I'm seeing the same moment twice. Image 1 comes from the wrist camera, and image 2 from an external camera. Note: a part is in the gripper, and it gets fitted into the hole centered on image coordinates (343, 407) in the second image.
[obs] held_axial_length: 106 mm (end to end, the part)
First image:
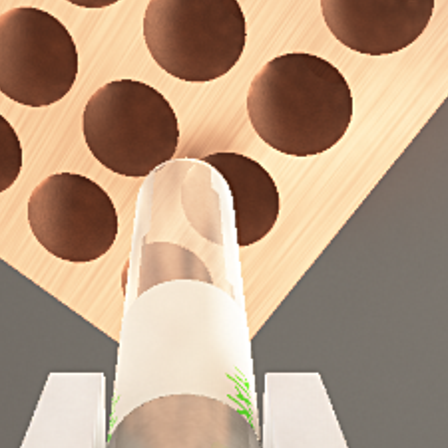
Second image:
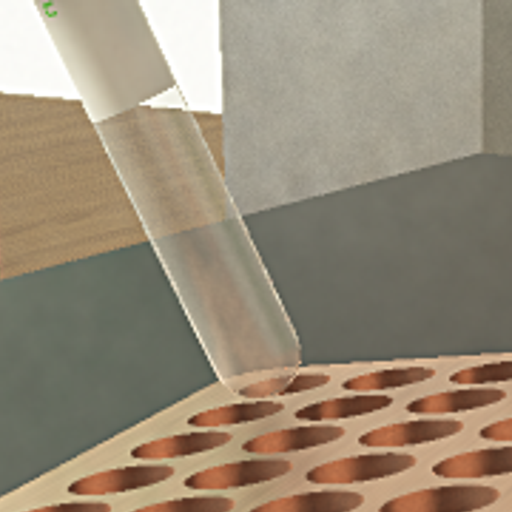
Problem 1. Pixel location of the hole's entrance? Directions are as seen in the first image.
(130, 129)
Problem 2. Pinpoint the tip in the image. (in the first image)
(184, 190)
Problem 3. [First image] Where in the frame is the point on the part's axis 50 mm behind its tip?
(184, 325)
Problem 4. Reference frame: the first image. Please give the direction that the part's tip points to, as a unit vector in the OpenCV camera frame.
[0.00, -0.38, 0.93]
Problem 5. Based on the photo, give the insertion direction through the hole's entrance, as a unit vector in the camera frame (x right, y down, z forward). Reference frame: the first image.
[0.27, -0.37, 0.89]
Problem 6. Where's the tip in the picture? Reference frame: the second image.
(274, 392)
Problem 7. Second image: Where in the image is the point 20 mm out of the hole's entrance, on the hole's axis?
(324, 290)
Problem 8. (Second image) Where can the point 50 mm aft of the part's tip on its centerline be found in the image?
(143, 119)
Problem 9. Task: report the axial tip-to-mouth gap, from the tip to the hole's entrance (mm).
2.8 mm
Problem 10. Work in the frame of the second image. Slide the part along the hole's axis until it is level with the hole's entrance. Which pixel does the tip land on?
(277, 408)
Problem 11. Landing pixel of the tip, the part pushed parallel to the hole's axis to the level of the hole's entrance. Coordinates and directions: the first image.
(189, 184)
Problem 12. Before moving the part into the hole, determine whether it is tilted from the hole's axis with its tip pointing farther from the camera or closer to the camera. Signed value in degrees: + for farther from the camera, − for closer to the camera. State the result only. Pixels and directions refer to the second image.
+2
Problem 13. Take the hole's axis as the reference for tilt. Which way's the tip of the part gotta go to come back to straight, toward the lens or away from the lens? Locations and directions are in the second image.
Toward
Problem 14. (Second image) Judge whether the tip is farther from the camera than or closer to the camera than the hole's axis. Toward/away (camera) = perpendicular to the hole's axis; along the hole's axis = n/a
farther
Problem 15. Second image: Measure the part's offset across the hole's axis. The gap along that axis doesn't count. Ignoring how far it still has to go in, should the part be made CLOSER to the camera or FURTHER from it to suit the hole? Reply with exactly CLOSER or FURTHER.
CLOSER
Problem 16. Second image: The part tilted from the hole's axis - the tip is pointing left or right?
right
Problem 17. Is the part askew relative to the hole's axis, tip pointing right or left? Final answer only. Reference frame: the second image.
right
